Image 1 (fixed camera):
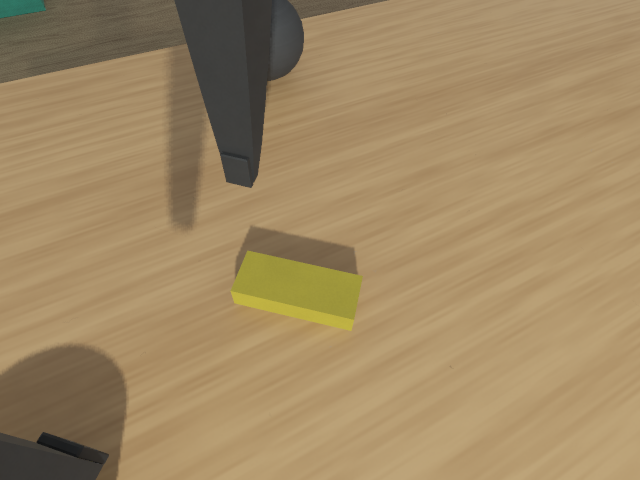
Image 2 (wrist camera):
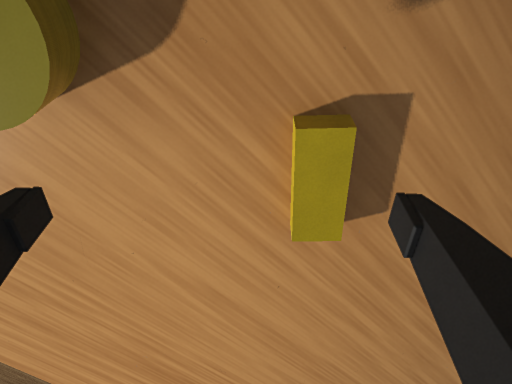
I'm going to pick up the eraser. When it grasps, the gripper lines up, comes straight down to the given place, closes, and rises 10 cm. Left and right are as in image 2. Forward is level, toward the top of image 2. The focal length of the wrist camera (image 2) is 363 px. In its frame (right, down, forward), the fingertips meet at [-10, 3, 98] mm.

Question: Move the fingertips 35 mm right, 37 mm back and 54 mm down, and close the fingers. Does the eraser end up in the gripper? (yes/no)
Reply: yes
